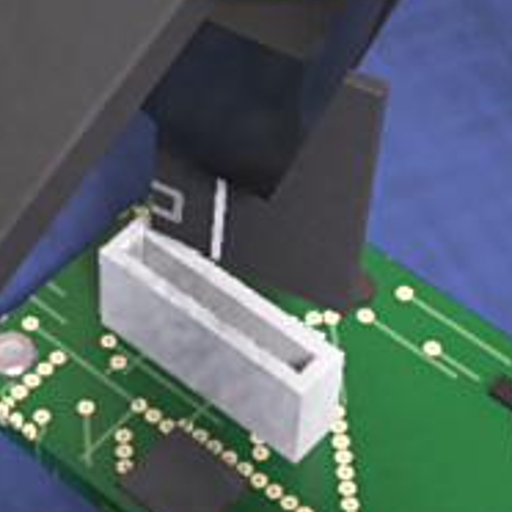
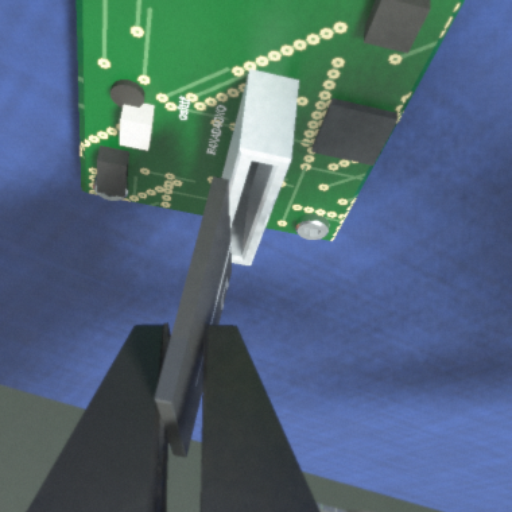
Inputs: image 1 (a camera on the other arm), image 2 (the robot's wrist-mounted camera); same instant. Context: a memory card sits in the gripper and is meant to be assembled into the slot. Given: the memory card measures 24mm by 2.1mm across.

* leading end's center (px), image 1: (249, 268)
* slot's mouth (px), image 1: (218, 298)
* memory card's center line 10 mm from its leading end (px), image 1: (257, 202)
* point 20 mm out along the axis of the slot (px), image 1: (223, 179)
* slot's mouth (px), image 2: (245, 216)
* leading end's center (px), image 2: (223, 227)
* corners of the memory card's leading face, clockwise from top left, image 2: (213, 175), (229, 178), (232, 269), (219, 267)
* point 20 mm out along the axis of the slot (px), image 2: (231, 336)
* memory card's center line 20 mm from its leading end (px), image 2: (192, 350)
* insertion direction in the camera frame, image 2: [0.09, -0.93, 0.35]
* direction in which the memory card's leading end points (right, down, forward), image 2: [0.19, -0.92, 0.33]
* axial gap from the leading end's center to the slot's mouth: 3.7 mm
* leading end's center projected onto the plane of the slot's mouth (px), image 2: (226, 205)
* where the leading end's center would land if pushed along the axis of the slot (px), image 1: (248, 289)

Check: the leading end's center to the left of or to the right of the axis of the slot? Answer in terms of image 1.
right

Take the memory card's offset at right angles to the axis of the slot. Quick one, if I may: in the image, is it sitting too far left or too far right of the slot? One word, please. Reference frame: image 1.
right

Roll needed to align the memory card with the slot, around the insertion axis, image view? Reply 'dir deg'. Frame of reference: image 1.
cw 10

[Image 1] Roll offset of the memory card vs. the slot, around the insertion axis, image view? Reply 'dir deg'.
ccw 10

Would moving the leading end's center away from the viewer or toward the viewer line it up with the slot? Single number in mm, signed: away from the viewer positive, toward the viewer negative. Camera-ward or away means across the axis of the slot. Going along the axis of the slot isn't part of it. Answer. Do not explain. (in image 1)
-1.5

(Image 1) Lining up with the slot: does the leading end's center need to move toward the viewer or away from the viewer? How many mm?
1.5 mm toward

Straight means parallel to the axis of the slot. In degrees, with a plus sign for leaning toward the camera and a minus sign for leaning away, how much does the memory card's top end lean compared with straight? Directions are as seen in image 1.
-6°

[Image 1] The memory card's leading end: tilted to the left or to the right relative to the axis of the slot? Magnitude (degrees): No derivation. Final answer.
2° left
